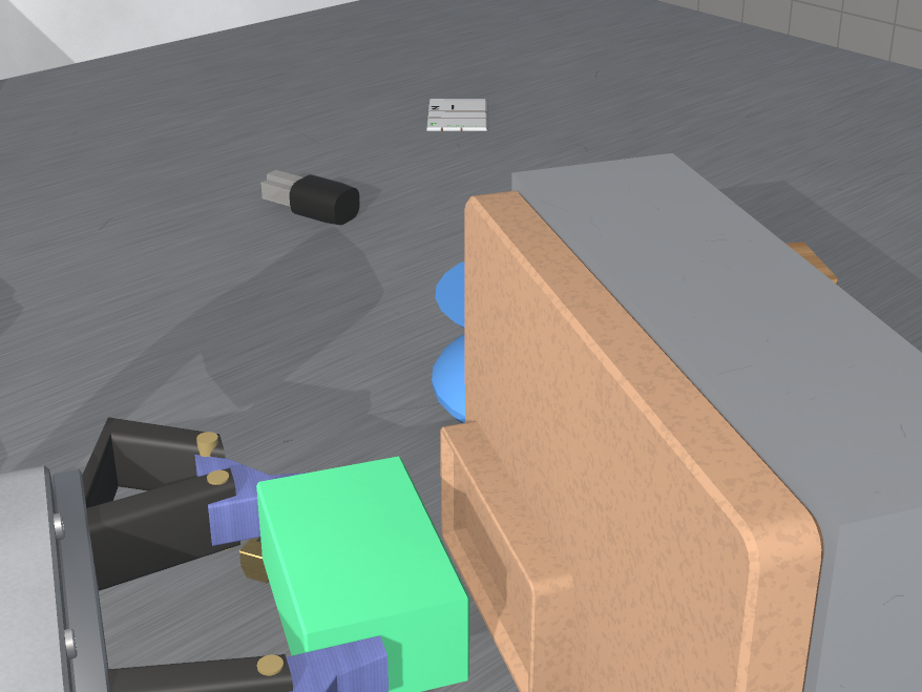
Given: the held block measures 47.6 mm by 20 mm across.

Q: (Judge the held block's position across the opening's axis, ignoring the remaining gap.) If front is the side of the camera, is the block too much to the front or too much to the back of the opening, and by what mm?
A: Too much to the back, 3.5 mm.

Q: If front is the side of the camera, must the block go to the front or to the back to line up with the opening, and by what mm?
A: To the front, 3.5 mm.

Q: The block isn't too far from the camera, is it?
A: Yes, it is.

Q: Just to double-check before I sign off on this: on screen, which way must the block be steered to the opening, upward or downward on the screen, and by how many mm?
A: Downward, 1.5 mm

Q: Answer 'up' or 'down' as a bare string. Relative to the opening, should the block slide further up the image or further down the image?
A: down

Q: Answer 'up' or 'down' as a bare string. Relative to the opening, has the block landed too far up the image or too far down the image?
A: up
